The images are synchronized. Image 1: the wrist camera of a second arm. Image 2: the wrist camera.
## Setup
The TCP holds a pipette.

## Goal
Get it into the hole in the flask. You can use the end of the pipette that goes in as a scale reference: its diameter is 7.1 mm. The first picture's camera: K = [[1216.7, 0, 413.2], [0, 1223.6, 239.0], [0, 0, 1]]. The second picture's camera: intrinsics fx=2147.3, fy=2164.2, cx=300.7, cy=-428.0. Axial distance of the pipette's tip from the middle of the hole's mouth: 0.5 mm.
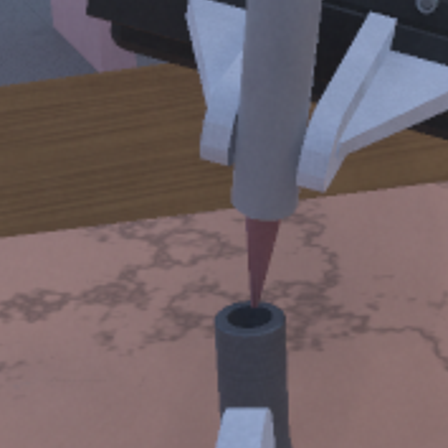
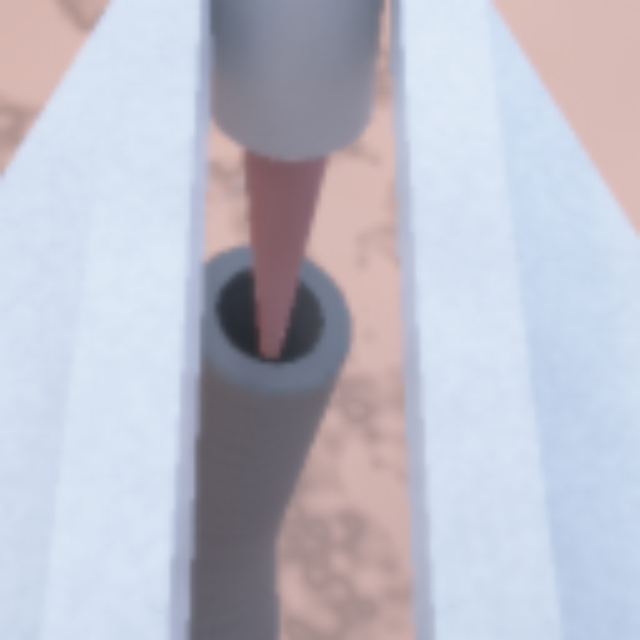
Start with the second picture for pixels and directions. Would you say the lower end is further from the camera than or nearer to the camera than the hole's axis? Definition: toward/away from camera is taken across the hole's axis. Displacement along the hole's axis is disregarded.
Nearer
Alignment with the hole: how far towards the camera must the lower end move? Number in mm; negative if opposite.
-3.4
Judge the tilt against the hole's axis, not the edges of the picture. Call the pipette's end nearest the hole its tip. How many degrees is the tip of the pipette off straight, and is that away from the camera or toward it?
6°, toward the camera
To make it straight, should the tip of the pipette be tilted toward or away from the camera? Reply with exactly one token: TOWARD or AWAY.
AWAY
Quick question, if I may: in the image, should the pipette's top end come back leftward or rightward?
It should come back 11° rightward.
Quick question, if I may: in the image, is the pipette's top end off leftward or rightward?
It is off 11° leftward.
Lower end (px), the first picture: [254, 305]
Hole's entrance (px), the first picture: [249, 316]
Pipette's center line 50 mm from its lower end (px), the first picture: [277, 72]
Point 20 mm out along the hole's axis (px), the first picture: [245, 219]
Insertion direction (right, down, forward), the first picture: [-0.02, 0.90, 0.43]
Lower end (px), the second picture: [270, 351]
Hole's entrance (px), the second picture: [270, 314]
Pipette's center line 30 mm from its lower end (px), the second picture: [295, 33]
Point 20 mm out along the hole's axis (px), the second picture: [329, 146]
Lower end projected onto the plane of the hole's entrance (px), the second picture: [269, 355]
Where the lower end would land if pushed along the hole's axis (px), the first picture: [254, 307]
